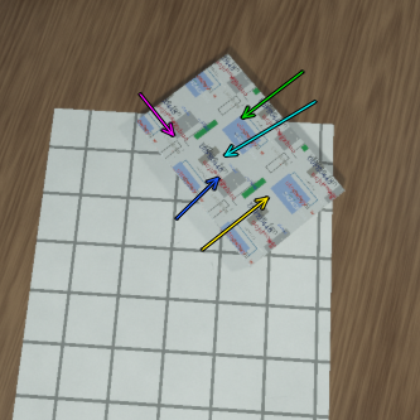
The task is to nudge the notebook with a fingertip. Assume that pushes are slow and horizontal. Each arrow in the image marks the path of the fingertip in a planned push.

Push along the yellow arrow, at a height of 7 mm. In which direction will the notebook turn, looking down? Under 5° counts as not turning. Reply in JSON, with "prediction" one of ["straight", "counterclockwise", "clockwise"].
{"prediction": "counterclockwise"}
